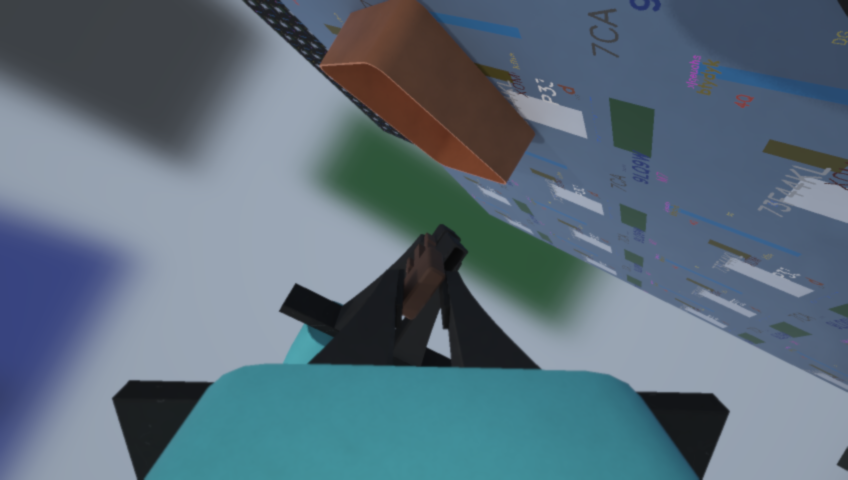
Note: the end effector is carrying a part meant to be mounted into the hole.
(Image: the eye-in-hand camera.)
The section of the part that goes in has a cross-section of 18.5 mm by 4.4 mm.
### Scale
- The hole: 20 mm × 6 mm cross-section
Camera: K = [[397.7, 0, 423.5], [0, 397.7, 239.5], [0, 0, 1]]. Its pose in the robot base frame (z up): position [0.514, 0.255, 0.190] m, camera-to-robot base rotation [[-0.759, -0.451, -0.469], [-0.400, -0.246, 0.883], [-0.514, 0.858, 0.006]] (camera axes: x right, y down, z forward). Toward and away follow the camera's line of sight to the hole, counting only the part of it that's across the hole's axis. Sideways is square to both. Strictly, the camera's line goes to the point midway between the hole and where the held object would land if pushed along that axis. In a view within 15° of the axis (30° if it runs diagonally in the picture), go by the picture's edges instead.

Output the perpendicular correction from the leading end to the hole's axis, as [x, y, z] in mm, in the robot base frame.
[-16.8, -4.4, 1.1]
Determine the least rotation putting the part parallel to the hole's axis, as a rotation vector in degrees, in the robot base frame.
[10, 2, -1]
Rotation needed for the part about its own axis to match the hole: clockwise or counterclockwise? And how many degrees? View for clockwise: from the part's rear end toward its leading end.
Clockwise, 2 degrees
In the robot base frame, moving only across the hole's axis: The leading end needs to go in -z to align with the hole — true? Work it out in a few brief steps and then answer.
Move right ≈ 7.6 mm, along [-0.45, -0.24, -0.86]
Move away from the camera ≈ 15.6 mm, along [-0.85, -0.16, 0.49]
z: 7.6 × -0.86 + 15.6 × 0.49 = 1.1 mm
So: No
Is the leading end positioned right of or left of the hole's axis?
Left
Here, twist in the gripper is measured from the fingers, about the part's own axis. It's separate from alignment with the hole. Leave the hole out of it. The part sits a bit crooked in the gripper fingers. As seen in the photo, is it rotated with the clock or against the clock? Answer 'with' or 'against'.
with
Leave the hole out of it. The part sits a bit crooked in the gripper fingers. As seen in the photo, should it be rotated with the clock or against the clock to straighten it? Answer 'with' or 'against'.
against
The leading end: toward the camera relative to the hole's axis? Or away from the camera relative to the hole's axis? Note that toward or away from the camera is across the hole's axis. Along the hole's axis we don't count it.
Toward
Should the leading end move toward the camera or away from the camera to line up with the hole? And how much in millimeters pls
Away, 15.6 mm
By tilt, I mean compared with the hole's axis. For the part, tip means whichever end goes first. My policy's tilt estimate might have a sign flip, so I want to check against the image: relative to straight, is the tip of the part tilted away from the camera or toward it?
The tip is tilted toward the camera.
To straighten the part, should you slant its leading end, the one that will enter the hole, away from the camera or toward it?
away
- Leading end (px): (420, 248)
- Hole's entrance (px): (448, 266)
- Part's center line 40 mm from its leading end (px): (421, 289)
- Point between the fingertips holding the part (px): (422, 280)
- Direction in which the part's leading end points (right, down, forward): [-0.01, -0.36, 0.93]
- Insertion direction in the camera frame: [-0.12, -0.23, 0.97]
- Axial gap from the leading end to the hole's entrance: 4.2 mm
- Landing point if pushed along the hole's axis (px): (419, 246)
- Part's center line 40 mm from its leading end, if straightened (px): (433, 276)
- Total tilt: 10 degrees
